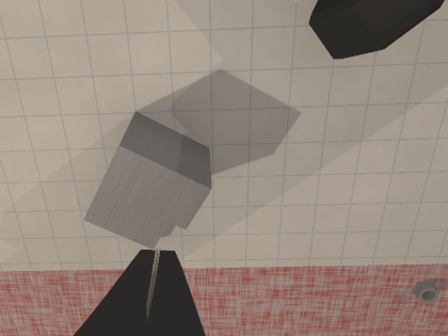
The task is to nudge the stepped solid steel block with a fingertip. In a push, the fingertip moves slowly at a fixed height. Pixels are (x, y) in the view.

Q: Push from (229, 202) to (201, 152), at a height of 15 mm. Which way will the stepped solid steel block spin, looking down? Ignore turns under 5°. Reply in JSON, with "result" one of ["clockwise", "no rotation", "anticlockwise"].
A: {"result": "anticlockwise"}
